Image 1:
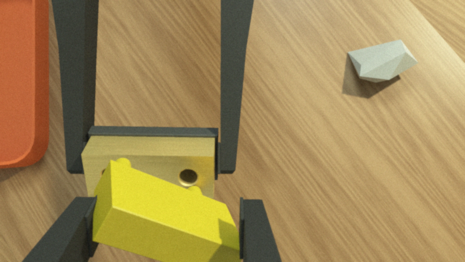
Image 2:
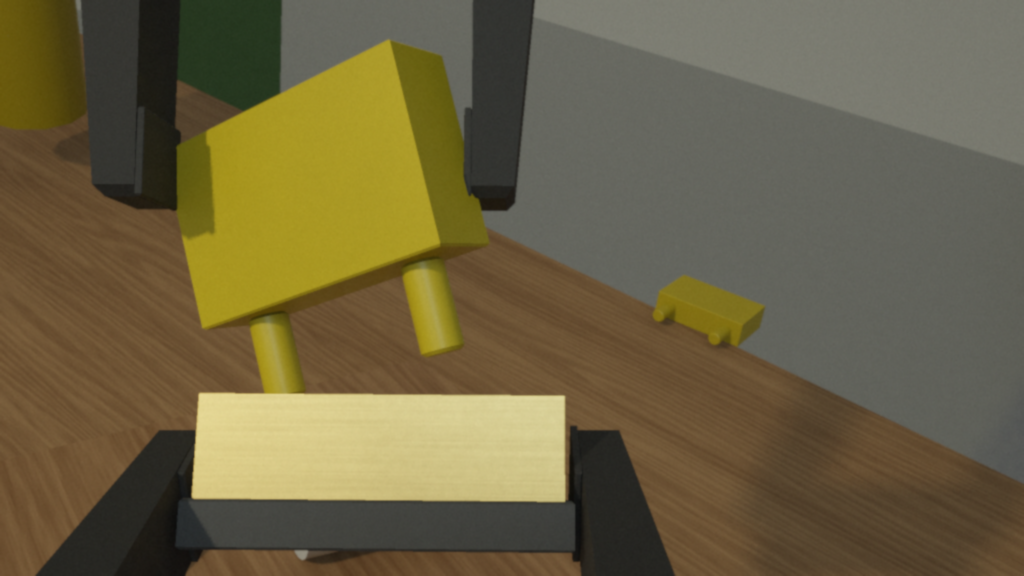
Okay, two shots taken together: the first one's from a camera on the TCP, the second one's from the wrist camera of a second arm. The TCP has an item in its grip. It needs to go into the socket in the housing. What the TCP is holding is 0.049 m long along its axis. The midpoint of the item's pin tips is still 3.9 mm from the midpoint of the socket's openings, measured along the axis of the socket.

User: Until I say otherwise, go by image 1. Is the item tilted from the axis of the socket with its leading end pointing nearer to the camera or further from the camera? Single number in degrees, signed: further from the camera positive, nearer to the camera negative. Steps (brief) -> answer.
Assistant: Leading end at x=158, y=179
30 mm back along its center line: x=167, y=216
If it were straight, that would be at x=147, y=224
The difference has a component of 9.7 px nearer to the camera
At about 2.02 px/mm, that's 9.7 / 2.02 = 4.8 mm
Its rear end leans asin(4.8 / 30) = 9° that way, so its leading end points further from the camera
Answer: 9
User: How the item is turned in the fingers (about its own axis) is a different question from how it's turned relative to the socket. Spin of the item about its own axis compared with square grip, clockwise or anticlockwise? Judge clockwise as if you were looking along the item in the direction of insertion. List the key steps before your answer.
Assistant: Across its leading end, its midline runs from x=114, y=161 to x=199, y=194
Square in the fingers, that would run from x=109, y=184 to x=205, y=173
So it's rolled about 30° clockwise
Answer: Clockwise
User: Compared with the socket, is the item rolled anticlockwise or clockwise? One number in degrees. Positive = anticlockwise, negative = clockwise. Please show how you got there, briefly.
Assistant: Across its leading end, its midline runs from x=114, y=161 to x=199, y=194
Matched to the socket, that would run from x=109, y=185 to x=205, y=173
So it's rolled about 31° clockwise
Answer: -31
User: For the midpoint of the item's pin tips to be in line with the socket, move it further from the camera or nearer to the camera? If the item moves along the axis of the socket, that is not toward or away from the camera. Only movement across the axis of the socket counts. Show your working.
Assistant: Image 1: leading end at x=158, y=179, socket at x=149, y=177
Image 2: leading end at x=361, y=376, socket at x=391, y=401
Let g be the gap along the axis, d the offset away from image 1's camera, and s the offset to the right in image 1
s ≈ 4.3 mm
In image 1 it looks -0.2 mm out along the axis: 0.59 g + 0.81 d - 0.01 s = -0.2
In image 2 it looks 4.0 mm out along the axis: 1.0 g - 0.08 d - 0.03 s = 4.0
Solving: g = 3.9 mm, d = -3.0 mm
Answer: Further
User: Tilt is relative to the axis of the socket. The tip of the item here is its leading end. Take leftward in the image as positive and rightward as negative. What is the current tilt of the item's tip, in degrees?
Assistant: 13°
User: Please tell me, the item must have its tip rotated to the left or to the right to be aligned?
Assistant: To the right.
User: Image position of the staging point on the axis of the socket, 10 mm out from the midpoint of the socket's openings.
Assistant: x=145, y=190
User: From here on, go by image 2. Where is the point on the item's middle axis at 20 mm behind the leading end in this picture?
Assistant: x=334, y=263
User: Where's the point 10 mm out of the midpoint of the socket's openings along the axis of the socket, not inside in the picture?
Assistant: x=393, y=342
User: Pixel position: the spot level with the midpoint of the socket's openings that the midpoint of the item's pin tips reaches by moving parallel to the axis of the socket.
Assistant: x=360, y=399
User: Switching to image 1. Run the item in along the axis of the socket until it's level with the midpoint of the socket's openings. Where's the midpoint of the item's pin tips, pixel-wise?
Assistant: x=160, y=174
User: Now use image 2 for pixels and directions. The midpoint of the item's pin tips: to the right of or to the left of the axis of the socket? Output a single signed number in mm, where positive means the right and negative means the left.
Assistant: -5.1
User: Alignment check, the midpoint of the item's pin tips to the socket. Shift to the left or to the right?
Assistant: Right
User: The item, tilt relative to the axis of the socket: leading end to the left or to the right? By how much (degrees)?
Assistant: 15° right
